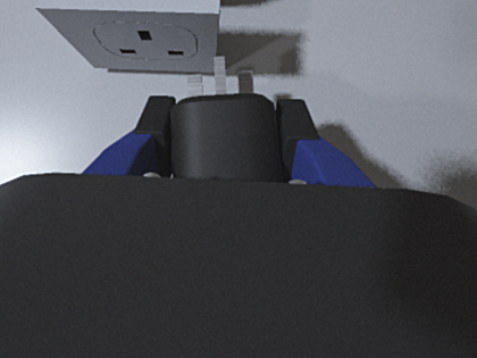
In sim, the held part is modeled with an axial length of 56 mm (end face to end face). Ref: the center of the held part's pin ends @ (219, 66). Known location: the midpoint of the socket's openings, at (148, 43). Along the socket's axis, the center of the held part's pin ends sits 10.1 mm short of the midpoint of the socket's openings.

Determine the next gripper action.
Swing the held part's rear end 5 deg left, pivoting on its leading end. Roll it 3 deg clockwise, as seen from its rear end. Move the held part 30.3 mm left and 5.2 mm away from the camera. Then slide it straight in.
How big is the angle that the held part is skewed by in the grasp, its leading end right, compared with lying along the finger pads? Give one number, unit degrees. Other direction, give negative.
-5
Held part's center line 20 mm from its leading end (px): (222, 113)
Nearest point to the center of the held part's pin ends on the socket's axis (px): (146, 65)
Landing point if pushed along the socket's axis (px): (219, 43)
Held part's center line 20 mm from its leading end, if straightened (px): (217, 113)
